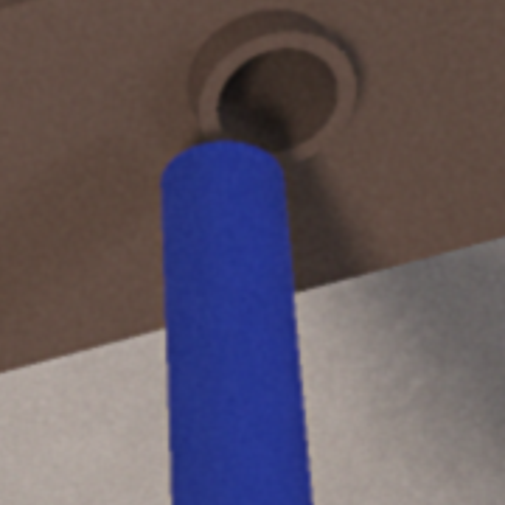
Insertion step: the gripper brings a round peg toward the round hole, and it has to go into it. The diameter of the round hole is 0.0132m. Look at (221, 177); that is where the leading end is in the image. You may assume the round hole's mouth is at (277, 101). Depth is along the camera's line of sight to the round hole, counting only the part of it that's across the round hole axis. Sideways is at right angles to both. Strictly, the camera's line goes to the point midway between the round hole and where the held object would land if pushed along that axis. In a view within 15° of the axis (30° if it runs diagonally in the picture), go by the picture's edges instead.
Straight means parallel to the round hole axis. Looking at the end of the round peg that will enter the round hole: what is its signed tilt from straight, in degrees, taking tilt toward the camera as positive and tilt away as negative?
10°
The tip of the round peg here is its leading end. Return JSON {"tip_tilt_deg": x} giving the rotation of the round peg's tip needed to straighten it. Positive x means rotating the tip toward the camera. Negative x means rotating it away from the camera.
{"tip_tilt_deg": -10}
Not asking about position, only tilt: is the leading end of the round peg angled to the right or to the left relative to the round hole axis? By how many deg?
17 degrees right
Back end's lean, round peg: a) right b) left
b
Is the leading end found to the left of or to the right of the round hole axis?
left
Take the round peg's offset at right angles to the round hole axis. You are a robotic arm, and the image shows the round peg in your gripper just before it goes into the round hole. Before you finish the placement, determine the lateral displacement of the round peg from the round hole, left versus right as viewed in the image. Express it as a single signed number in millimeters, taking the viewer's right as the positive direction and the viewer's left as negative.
-8.9 mm
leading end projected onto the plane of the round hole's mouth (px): (210, 154)
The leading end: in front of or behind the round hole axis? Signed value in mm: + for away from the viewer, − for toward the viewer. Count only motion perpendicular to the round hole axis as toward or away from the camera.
2.5
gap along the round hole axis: 4.6 mm
